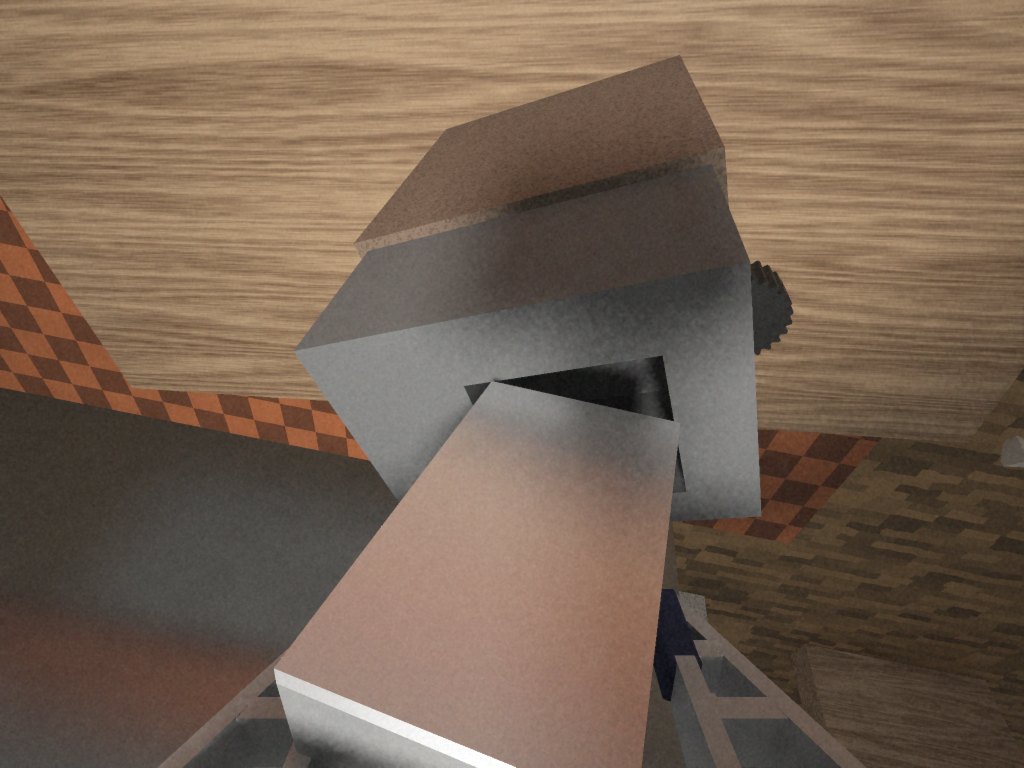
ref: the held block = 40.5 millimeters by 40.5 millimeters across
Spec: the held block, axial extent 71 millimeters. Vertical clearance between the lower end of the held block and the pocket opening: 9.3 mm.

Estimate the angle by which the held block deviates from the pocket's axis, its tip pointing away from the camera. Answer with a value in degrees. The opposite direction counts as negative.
11

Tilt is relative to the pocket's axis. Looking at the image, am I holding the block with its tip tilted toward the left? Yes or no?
No

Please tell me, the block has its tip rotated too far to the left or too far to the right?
Too far to the right.

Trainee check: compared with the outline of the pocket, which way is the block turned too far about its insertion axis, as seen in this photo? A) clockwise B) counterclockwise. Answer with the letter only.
A

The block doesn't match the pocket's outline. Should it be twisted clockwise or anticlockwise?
anticlockwise

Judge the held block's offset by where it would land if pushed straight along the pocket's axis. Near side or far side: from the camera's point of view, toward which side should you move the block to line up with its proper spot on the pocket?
Near side

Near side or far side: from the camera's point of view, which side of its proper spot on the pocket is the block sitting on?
Far side

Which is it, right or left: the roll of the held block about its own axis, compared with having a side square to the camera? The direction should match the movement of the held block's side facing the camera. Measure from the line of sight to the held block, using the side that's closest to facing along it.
Left

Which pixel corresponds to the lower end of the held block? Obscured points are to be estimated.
(572, 472)

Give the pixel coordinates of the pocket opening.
(580, 441)

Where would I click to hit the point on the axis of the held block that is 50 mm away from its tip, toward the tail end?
(498, 669)

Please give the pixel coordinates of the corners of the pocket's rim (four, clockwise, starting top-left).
(463, 386), (662, 355), (686, 491), (520, 504)

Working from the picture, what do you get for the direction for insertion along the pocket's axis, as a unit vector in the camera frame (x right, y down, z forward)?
[0.14, -0.65, 0.75]

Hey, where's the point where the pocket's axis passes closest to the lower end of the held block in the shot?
(578, 471)

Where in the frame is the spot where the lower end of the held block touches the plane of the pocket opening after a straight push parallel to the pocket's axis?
(574, 443)
